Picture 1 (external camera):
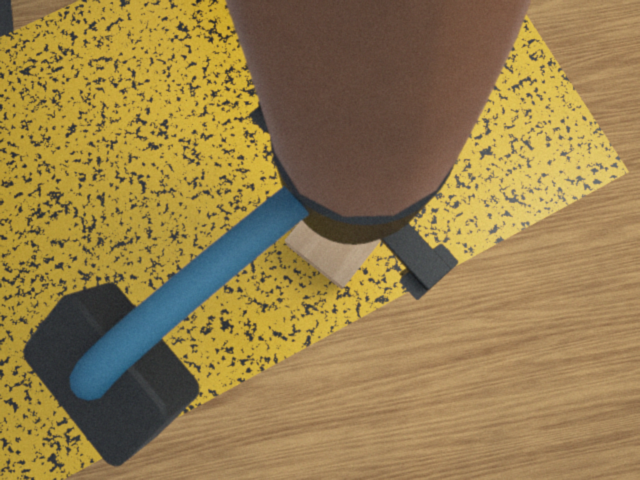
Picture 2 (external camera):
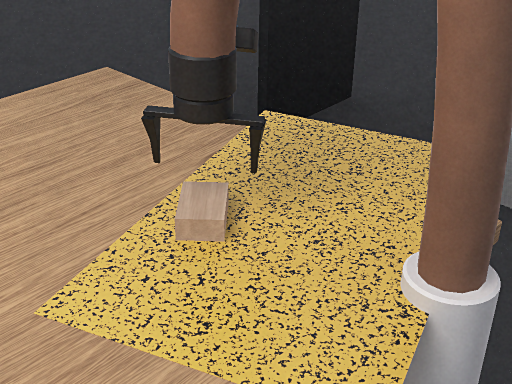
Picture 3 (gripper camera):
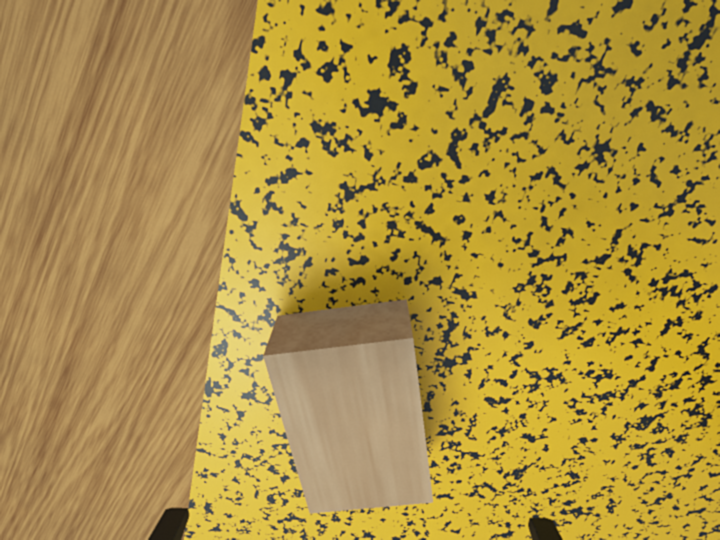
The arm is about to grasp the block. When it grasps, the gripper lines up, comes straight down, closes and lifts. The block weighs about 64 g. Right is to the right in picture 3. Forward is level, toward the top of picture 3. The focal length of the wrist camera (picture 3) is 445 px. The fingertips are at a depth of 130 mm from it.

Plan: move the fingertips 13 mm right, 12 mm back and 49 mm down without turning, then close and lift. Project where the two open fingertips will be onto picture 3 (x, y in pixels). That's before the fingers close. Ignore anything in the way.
(270, 420) and (516, 426)

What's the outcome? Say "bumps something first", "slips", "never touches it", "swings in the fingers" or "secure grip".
secure grip

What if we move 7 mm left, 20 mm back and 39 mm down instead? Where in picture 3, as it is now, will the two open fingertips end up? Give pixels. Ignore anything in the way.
(215, 454) and (469, 461)

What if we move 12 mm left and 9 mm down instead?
(159, 484) and (478, 493)
